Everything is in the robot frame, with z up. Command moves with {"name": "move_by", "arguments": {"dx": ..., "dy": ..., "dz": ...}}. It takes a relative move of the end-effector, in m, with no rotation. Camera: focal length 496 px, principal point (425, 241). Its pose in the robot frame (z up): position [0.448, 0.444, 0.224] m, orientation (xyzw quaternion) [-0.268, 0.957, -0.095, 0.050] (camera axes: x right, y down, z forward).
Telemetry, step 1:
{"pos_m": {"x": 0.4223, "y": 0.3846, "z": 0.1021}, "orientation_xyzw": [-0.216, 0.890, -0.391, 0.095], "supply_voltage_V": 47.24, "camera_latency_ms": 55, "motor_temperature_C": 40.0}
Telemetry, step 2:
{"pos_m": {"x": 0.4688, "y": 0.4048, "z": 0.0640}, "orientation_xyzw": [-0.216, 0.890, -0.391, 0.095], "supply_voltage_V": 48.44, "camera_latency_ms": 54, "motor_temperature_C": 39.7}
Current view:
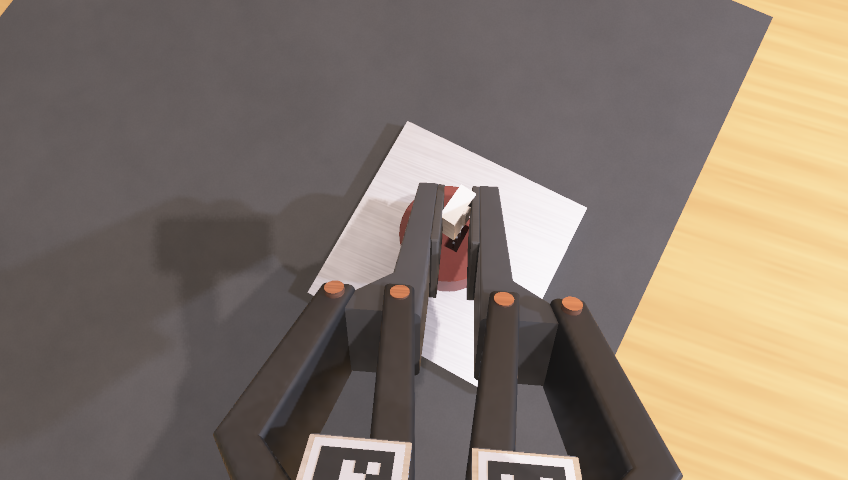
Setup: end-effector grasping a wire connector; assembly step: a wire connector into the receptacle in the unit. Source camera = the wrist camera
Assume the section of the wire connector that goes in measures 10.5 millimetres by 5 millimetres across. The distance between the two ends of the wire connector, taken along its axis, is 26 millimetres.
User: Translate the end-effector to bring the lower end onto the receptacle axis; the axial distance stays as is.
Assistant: {"name": "move_by", "arguments": {"dx": -0.0012, "dy": 0.0013, "dz": 0.0000}}
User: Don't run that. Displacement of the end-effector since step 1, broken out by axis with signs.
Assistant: {"x": 0.0465, "y": 0.0202, "z": -0.0381}
